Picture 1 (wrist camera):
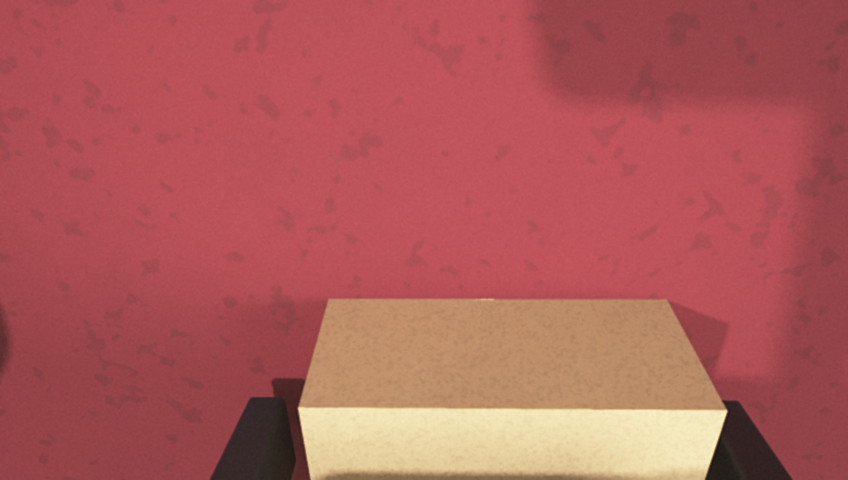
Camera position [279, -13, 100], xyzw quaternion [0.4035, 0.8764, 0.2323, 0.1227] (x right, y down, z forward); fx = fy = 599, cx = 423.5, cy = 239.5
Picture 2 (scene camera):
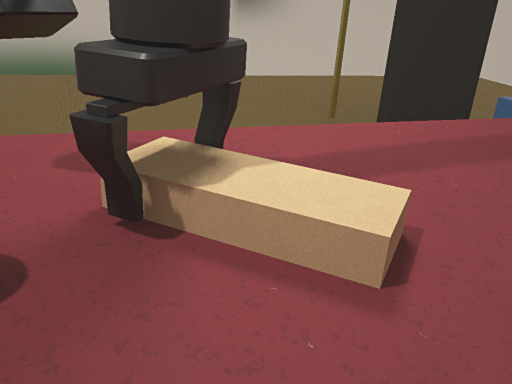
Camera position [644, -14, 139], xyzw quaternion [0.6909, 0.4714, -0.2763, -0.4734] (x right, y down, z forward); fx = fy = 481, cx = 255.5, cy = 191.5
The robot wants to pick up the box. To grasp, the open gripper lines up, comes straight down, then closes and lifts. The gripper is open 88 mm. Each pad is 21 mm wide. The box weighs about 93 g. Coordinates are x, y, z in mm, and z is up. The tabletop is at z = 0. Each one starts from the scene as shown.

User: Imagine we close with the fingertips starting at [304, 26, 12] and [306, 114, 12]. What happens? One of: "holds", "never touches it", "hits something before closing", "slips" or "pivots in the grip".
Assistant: slips

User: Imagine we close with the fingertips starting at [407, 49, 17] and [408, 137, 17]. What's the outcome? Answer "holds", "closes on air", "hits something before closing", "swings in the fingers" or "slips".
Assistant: hits something before closing

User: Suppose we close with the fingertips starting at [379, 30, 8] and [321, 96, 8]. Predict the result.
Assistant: It's held firmly, and lifts cleanly.

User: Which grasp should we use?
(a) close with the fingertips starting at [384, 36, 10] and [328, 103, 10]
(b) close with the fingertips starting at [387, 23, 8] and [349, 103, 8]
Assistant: (a)

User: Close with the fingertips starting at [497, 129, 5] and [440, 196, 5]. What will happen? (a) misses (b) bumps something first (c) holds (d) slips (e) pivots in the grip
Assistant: c

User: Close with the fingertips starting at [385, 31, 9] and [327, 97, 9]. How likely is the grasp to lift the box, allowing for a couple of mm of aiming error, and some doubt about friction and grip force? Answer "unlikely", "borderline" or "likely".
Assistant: likely

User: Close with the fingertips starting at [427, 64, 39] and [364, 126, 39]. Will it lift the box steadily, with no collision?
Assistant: No.

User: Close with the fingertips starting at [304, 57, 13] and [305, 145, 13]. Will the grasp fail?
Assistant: Yes

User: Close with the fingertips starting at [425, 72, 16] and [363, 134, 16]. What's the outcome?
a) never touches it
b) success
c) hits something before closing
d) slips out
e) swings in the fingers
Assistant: b

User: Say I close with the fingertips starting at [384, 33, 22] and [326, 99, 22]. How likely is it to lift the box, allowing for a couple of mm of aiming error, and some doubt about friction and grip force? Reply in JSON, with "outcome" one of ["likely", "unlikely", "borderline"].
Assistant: {"outcome": "likely"}
